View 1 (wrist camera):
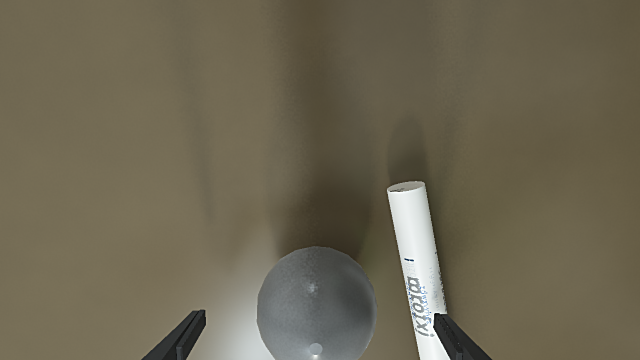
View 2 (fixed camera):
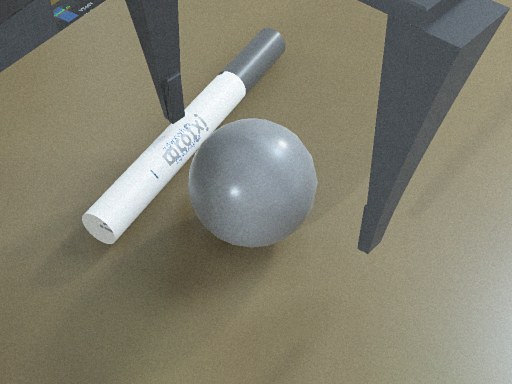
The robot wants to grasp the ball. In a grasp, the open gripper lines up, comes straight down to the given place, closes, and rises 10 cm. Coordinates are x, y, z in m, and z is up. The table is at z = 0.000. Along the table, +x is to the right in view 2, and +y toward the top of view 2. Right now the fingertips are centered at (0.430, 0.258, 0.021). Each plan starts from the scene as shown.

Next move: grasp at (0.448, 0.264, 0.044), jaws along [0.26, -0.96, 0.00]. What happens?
The fingers miss it, and close on air.

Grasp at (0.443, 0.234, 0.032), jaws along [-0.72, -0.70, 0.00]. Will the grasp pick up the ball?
No

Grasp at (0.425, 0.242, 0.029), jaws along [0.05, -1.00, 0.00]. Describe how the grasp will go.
It's held firmly, and lifts cleanly.
